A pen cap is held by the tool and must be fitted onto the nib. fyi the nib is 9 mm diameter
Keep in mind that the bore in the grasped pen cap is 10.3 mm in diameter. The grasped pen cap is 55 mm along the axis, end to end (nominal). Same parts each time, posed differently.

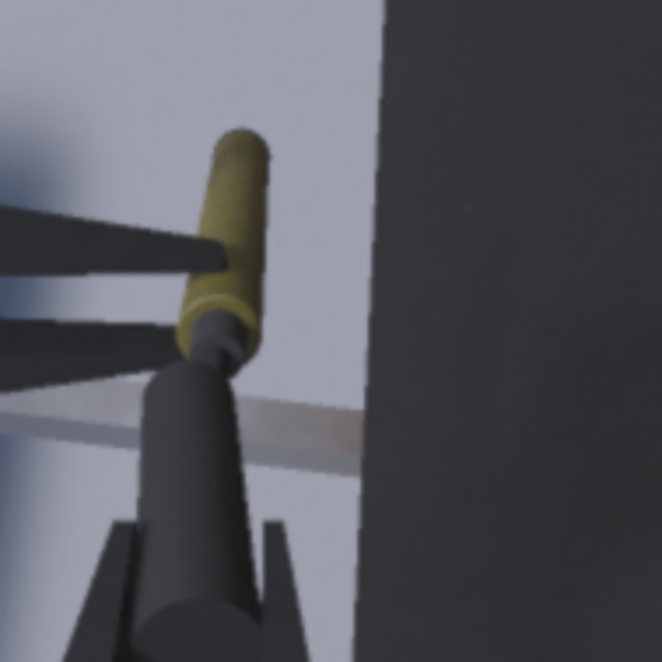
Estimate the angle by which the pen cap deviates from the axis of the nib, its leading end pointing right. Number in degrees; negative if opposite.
-5

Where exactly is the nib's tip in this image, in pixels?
(214, 375)

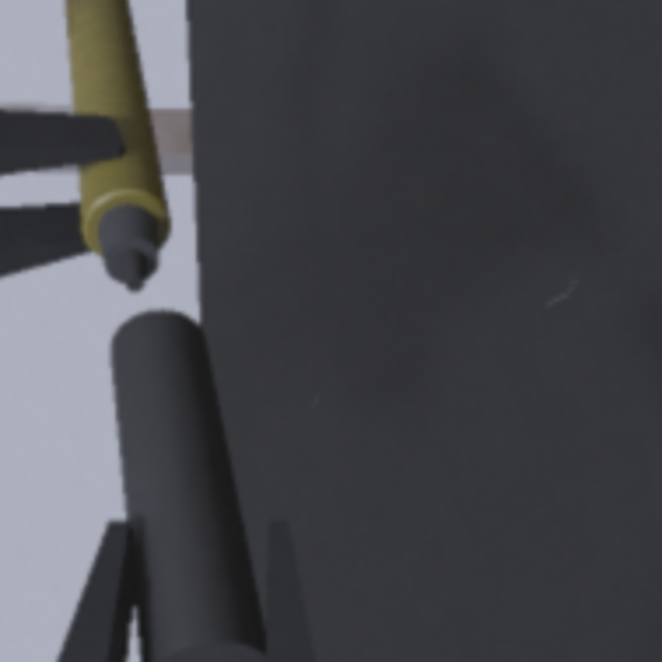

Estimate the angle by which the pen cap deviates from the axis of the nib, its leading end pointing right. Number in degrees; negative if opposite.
0

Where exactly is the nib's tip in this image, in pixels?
(135, 285)

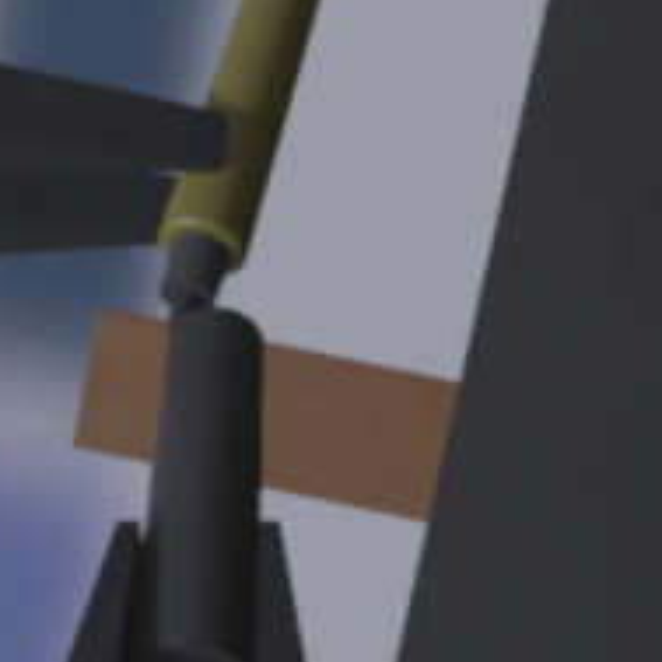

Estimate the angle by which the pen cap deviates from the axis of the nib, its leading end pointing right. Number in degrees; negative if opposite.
-7

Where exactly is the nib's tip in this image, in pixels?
(176, 330)

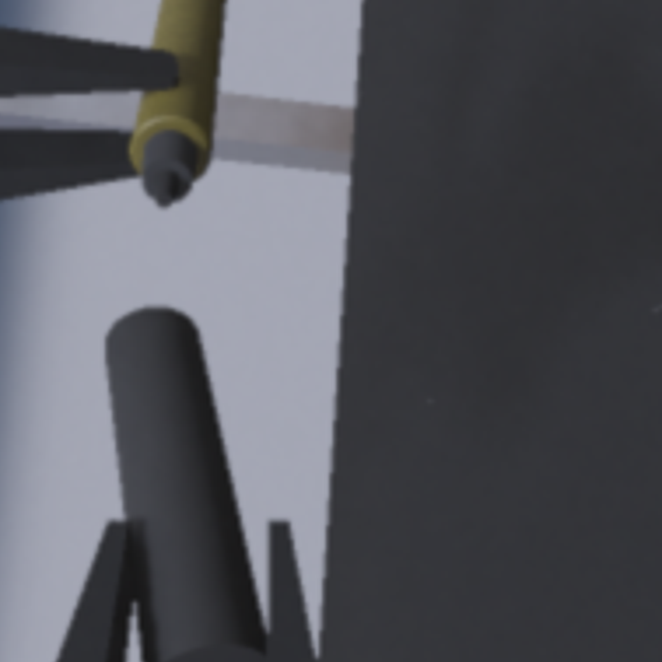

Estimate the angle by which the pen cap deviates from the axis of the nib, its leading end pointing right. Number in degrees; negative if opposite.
-11

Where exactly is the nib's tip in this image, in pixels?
(163, 201)

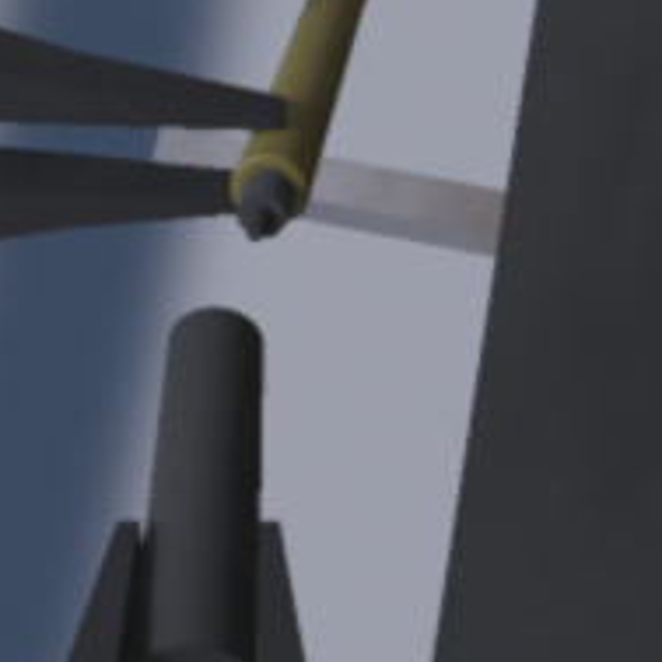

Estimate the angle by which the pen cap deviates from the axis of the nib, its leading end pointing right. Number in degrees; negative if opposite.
-9

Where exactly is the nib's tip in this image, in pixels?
(255, 234)

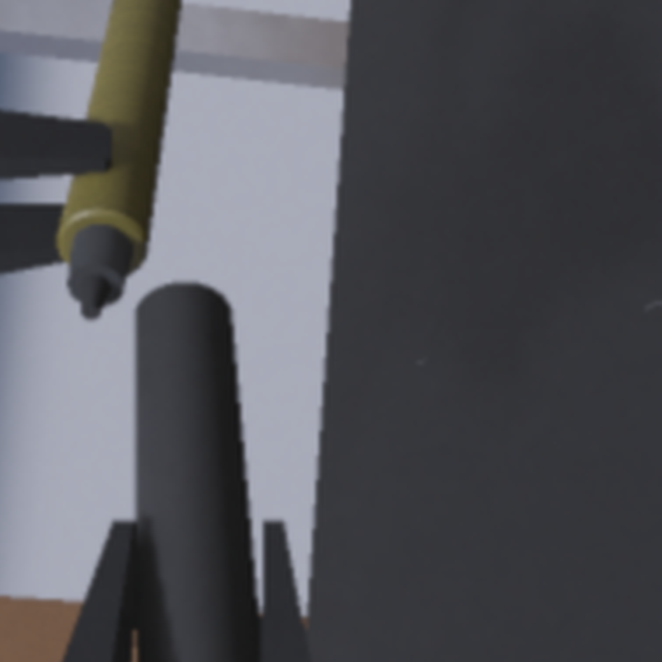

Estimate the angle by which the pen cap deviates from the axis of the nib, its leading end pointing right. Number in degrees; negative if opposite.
-6

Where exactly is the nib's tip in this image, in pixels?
(90, 313)

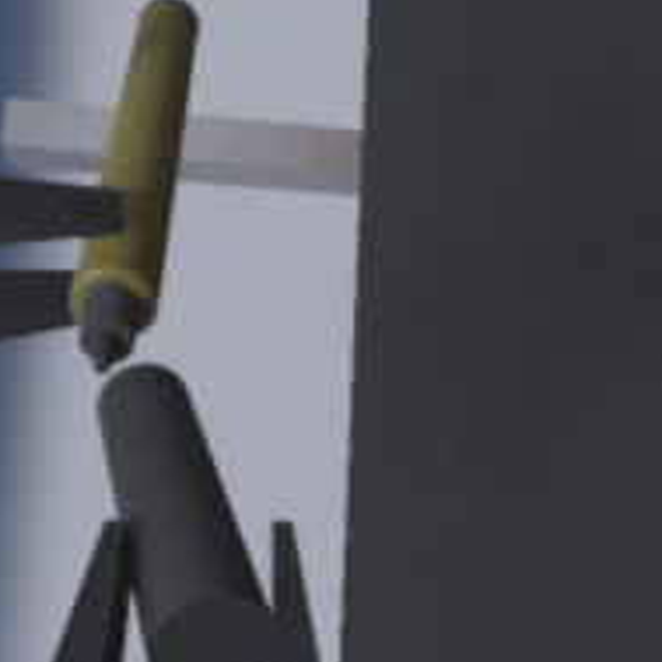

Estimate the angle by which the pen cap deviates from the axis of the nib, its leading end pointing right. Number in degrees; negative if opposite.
-10

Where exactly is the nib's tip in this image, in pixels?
(101, 367)

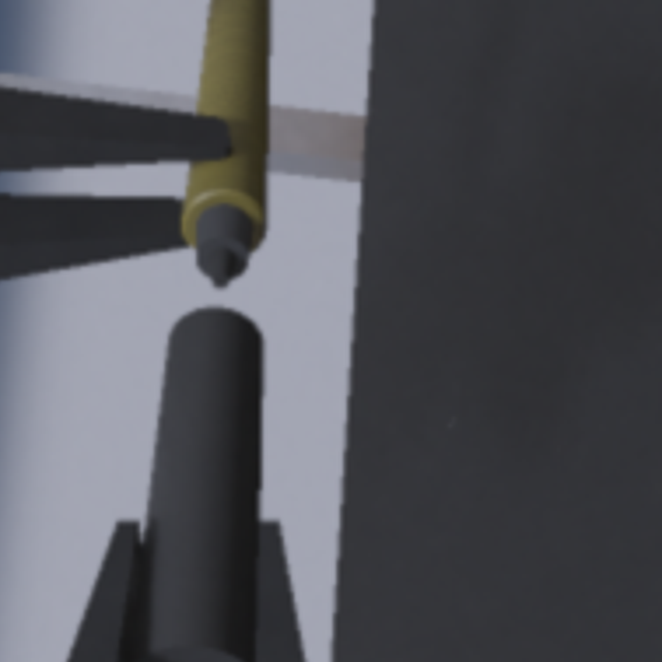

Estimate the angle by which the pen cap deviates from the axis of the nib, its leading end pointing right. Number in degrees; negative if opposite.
0

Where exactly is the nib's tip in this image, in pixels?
(220, 281)
